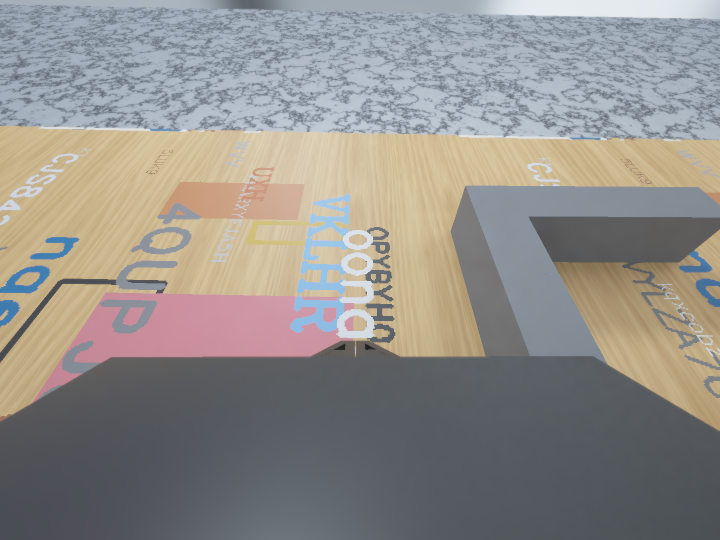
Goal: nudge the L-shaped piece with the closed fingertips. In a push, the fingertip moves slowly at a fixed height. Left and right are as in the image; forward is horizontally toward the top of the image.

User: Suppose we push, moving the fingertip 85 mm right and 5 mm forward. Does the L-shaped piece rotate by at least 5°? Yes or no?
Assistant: Yes

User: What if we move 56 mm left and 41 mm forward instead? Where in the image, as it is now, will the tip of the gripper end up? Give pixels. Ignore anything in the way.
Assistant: [234, 265]
